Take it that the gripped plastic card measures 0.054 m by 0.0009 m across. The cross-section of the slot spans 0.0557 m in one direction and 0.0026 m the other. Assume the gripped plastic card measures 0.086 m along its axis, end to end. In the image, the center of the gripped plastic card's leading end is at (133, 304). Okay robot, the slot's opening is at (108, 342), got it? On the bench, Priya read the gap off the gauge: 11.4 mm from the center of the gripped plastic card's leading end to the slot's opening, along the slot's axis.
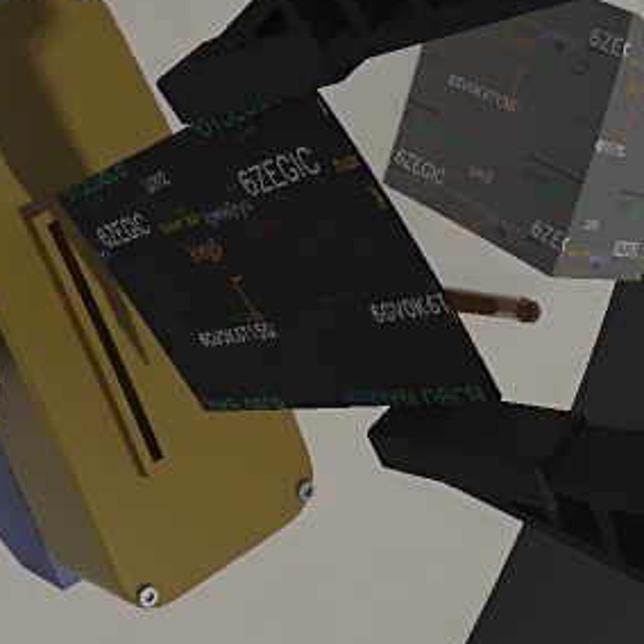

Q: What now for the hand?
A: Tilt the gripped plastic card's tail end 4° down in the image, pivoting on its tip. Roll it 10° clockwise, as seen from its tail end. Move the gripped plastic card 7.7 mm down in the image and 0.7 mm closer to the camera. Then guide it straight in.
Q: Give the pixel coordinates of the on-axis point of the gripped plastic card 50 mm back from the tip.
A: (269, 272)
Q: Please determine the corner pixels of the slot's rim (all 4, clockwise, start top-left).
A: (47, 224), (57, 219), (163, 456), (154, 462)
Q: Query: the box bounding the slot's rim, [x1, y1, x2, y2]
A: [47, 219, 163, 462]
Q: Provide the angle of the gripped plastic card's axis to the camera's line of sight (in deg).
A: 27°
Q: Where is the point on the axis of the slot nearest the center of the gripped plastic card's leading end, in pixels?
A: (131, 343)
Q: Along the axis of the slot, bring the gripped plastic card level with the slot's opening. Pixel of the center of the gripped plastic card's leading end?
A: (110, 305)
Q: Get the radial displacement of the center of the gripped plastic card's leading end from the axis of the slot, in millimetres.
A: 7.7 mm
